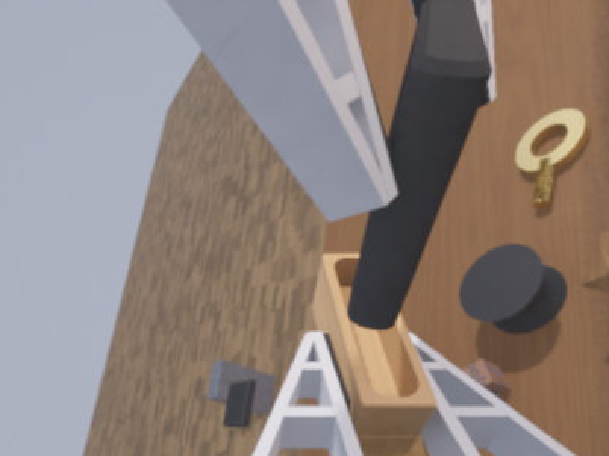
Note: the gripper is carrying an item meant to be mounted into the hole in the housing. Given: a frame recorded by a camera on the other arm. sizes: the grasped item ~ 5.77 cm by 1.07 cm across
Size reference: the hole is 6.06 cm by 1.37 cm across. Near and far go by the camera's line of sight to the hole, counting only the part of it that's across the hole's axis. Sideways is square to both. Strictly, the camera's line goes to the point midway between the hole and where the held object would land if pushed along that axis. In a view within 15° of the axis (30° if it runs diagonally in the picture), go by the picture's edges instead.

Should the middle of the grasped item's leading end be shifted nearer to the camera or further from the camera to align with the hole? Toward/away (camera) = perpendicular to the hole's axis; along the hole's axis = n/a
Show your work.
Leading end at (379, 259), hole at (370, 316)
Gap along the axis ≈ 22.2 mm
Pushed straight in, it lands at (360, 323)
Its miss has a component of 9.4 px nearer to the camera
Scale that way ≈ 2.2 px/mm
Offset = 9.4 / 2.2 = 4.3 mm
Answer: further
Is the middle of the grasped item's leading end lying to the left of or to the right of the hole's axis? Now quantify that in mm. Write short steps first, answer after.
Leading end at (379, 259), hole at (370, 316)
Gap along the axis ≈ 22.2 mm
Pushed straight in, it lands at (360, 323)
Its miss has a component of 8.1 px to the left
Scale that way ≈ 3.51 px/mm
Offset = 8.1 / 3.51 = 2.3 mm
Answer: 2.3 mm left
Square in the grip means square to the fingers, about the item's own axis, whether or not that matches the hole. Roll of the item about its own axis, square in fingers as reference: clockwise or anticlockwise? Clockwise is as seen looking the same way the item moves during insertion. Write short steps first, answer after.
Across its leading end, its midline runs from (364, 257) to (395, 262)
Square in the fingers, that would run from (365, 254) to (394, 265)
So it's rolled about 18° anticlockwise
Answer: anticlockwise
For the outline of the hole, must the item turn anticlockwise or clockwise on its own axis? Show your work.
Across its leading end, its midline runs from (364, 257) to (395, 262)
Matched to the hole, that would run from (364, 259) to (395, 259)
So it's rolled about 19° clockwise
Answer: anticlockwise
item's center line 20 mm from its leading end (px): (402, 184)
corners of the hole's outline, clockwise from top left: (331, 257), (370, 257), (425, 397), (370, 397)
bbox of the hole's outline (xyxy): [331, 257, 425, 397]
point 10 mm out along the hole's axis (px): (379, 289)
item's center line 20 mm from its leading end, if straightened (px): (403, 184)
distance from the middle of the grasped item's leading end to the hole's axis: 4.8 mm
